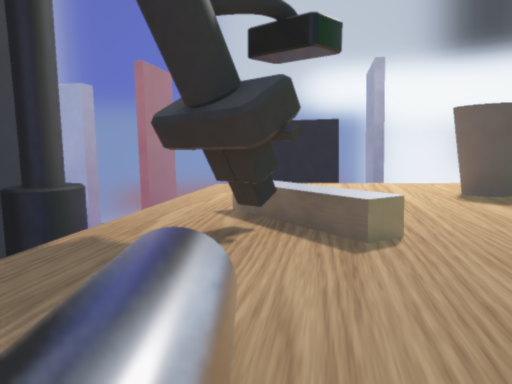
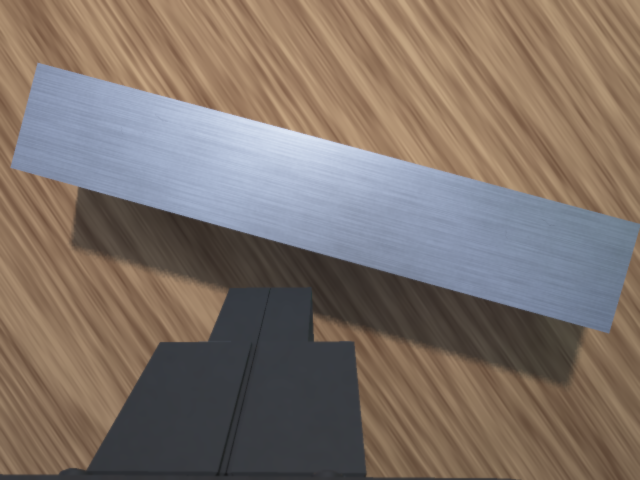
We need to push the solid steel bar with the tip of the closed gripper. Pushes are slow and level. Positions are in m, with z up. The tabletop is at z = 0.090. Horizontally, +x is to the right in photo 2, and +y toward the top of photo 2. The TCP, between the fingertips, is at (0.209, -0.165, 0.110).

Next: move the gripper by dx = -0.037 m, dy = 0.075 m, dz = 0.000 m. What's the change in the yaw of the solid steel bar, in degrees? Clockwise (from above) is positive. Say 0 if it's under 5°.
25

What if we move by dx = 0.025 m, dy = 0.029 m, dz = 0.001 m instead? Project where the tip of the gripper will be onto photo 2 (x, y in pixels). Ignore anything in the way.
(352, 220)
